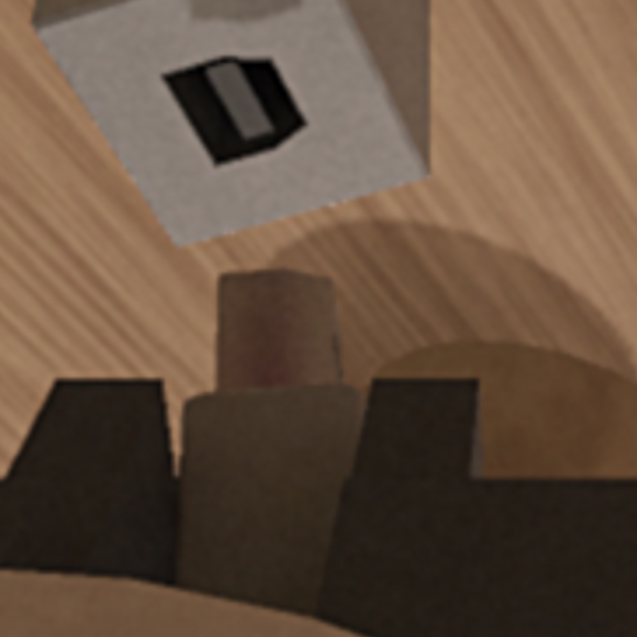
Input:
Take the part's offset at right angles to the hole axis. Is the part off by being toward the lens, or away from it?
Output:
Away from the lens, 3.2 mm.

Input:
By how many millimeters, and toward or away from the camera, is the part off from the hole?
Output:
3.2 mm away from the camera.

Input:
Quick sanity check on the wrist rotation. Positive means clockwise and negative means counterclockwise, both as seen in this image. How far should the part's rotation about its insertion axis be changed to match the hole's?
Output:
-17°

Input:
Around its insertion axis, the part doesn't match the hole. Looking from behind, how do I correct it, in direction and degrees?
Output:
Counter-clockwise by 17°

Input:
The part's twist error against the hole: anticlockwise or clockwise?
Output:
The twist error is clockwise.

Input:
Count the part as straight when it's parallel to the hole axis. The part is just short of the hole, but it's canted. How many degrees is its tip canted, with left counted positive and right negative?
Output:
+3°

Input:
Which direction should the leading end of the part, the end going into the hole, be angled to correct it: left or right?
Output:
right

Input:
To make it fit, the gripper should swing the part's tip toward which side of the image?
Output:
Right

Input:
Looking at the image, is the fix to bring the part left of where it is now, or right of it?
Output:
The fix is to bring it left.
